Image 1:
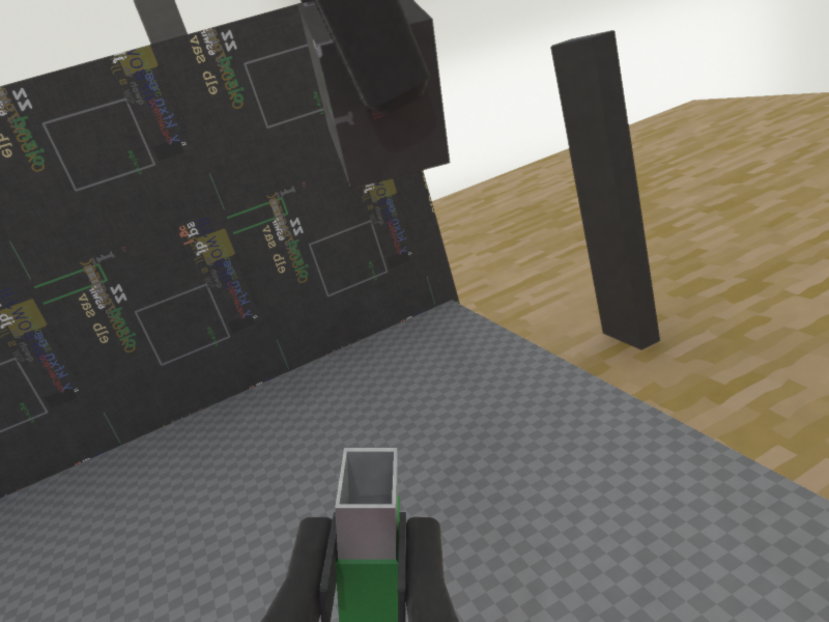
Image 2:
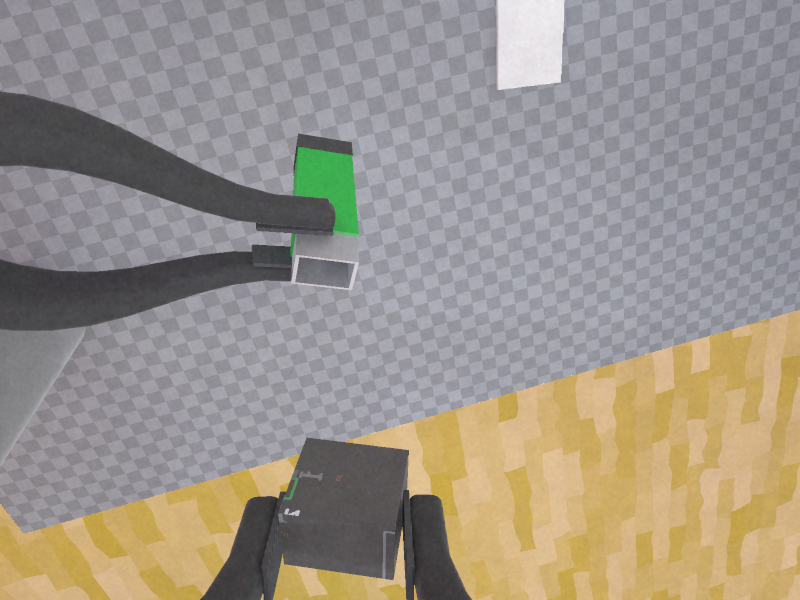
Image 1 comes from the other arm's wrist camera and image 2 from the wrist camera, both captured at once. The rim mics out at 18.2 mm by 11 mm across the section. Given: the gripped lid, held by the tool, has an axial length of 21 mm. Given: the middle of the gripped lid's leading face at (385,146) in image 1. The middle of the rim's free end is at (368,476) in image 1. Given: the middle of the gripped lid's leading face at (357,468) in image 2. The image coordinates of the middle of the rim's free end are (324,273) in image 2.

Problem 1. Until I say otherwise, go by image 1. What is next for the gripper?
Swing the gripped lid's tail end 10 degrees right and 16 degrees to the far side, pivoting on its leading end. Twist it 13 degrees clockwise, as seen from its tail end. Move the gripped lid 5 mm left and 7 mm to the near side. Then guide it straight on.

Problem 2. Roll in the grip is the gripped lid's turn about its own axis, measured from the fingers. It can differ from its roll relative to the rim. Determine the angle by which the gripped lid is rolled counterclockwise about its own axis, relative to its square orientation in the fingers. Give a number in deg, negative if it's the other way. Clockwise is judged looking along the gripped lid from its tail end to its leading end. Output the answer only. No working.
-1

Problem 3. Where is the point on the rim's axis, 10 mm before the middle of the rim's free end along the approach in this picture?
(366,433)

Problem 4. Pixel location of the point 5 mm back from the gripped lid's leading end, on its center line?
(380,118)

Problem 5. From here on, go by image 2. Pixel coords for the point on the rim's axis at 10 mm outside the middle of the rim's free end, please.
(325,296)

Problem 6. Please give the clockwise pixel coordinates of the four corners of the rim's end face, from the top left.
(295,254), (359,262), (352,290), (291,283)

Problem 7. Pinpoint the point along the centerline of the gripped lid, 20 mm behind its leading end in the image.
(338,542)

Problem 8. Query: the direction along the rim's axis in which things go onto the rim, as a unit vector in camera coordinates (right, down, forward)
[-0.09, -0.69, 0.71]

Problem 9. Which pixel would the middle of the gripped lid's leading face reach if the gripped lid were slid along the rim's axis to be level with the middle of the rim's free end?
(347,286)

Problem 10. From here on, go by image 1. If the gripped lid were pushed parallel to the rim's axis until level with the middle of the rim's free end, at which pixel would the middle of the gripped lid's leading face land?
(390,452)

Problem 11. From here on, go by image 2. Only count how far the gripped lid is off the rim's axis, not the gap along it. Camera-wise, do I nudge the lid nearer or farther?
nearer

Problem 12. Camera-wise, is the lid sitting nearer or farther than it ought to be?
farther
